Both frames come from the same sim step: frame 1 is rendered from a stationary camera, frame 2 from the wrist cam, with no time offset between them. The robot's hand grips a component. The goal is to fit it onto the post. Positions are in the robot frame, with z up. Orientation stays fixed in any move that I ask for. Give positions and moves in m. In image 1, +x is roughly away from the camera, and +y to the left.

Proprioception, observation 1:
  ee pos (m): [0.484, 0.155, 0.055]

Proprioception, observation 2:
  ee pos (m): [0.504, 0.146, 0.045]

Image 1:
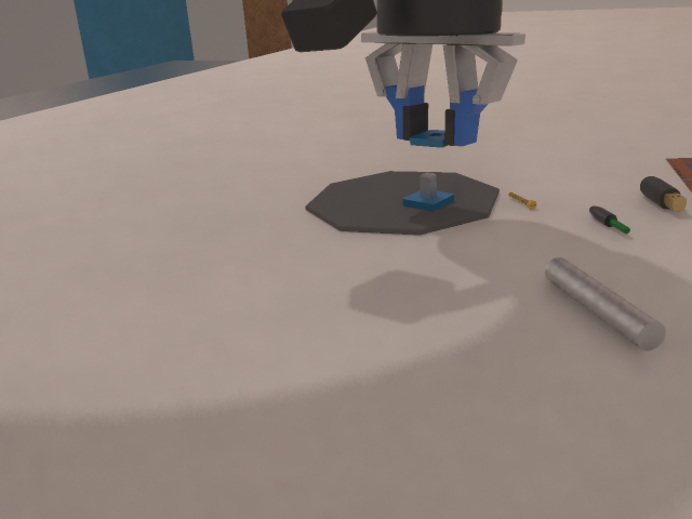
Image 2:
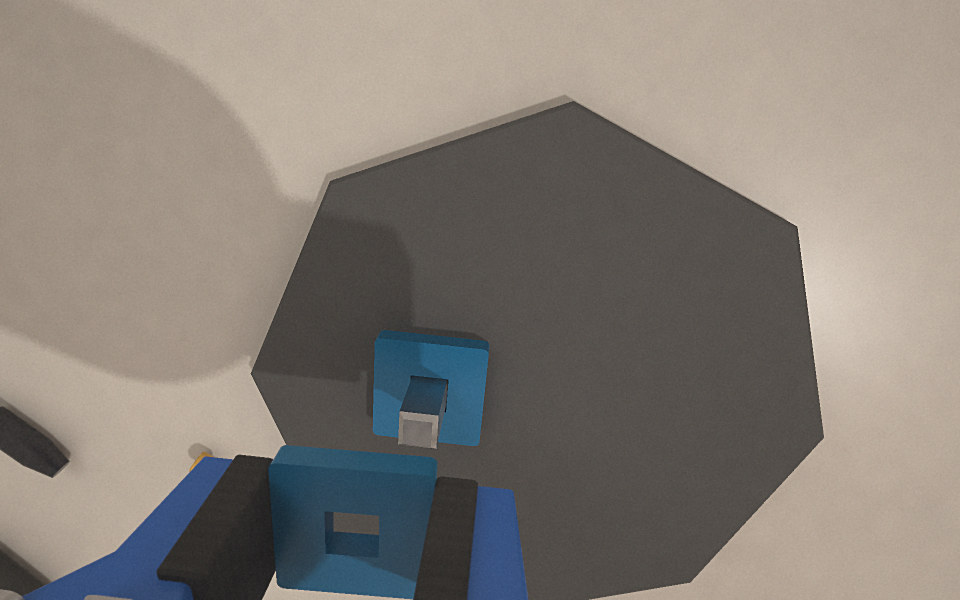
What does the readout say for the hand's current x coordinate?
0.504
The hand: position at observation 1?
[0.484, 0.155, 0.055]
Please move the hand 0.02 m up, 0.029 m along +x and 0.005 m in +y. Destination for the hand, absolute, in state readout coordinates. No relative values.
[0.533, 0.151, 0.065]
